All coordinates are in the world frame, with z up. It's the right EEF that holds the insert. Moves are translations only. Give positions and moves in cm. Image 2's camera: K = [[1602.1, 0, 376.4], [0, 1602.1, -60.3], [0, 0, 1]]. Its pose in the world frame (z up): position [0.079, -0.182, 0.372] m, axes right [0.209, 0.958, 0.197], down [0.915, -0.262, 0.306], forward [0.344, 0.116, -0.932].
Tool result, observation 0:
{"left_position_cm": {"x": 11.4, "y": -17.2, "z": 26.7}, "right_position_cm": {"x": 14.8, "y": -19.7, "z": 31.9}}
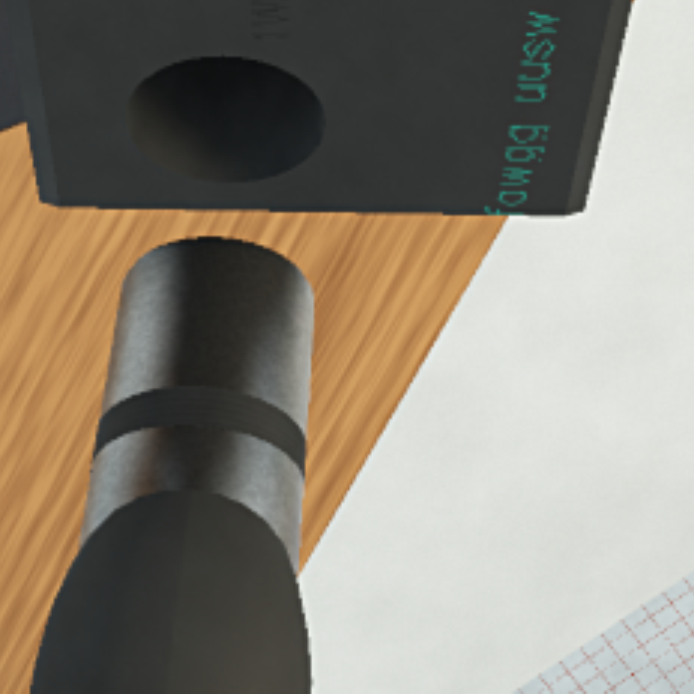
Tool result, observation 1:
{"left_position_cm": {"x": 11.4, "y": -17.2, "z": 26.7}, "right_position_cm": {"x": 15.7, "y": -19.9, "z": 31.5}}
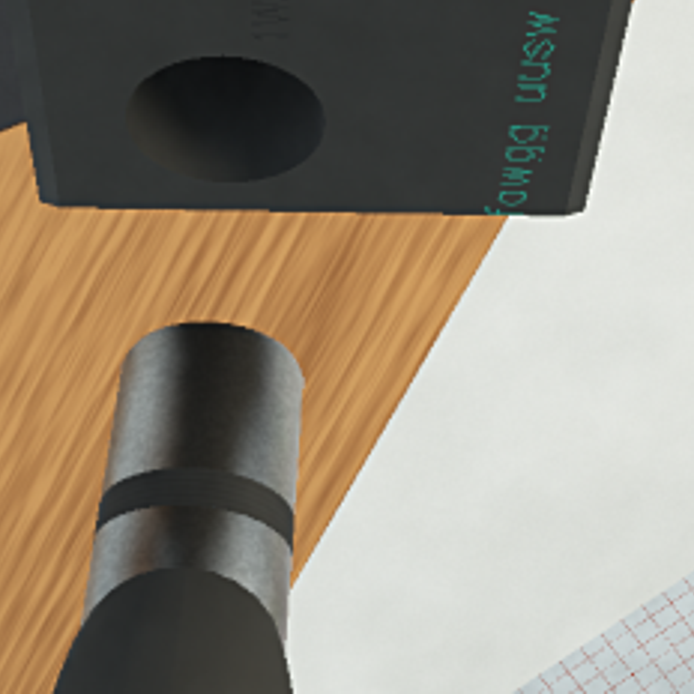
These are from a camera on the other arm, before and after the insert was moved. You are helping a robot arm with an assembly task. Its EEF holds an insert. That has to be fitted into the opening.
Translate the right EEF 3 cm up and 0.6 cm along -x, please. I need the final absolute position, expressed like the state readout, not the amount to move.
{"x": 15.1, "y": -19.9, "z": 34.5}
